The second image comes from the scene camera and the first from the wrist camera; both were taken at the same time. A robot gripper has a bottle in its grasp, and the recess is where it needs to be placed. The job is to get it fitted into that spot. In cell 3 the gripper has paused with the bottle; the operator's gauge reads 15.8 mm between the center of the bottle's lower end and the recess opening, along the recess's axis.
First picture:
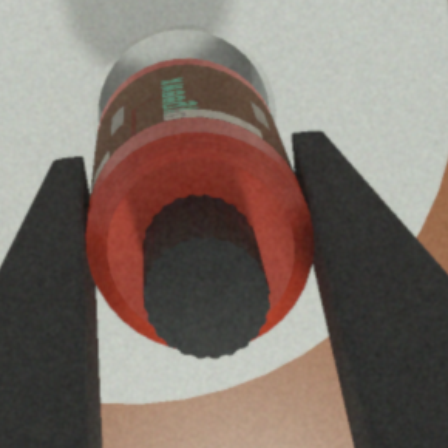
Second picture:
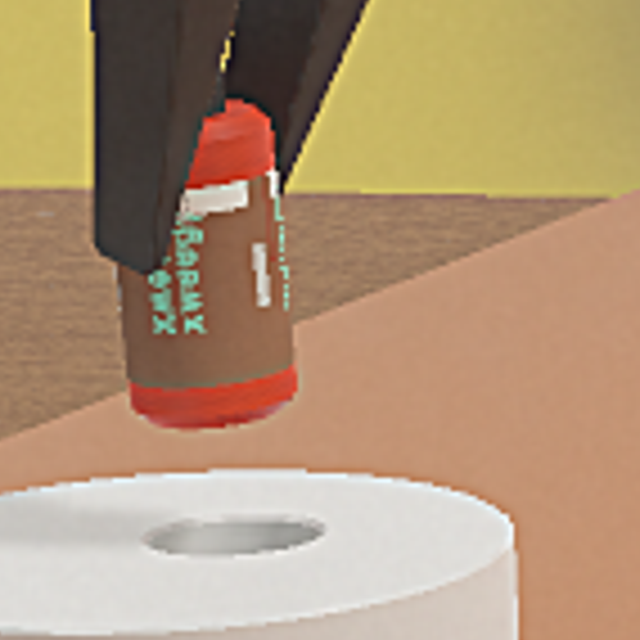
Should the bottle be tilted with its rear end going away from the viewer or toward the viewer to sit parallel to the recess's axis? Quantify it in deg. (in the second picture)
away, 2 degrees
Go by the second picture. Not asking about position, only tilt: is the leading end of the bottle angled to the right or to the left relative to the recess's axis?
right
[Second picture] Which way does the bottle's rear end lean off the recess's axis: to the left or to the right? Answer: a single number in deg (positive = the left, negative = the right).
2
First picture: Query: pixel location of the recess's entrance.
(183, 115)
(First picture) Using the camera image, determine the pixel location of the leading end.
(186, 142)
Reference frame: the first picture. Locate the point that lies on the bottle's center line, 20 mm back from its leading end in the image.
(192, 192)
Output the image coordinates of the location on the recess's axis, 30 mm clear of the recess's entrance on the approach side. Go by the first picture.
(207, 186)
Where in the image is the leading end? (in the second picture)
(215, 412)
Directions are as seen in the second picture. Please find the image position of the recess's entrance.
(233, 534)
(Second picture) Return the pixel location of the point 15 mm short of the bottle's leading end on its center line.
(203, 295)
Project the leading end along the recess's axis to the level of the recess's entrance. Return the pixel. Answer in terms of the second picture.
(223, 535)
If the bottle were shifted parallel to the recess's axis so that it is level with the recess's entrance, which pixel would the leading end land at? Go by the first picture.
(175, 109)
